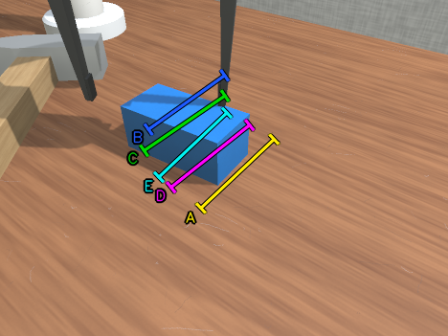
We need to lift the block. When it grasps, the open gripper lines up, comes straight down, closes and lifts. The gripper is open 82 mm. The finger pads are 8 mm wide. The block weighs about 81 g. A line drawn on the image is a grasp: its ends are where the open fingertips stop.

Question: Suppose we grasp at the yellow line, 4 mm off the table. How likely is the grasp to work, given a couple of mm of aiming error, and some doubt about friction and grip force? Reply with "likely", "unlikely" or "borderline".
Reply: unlikely
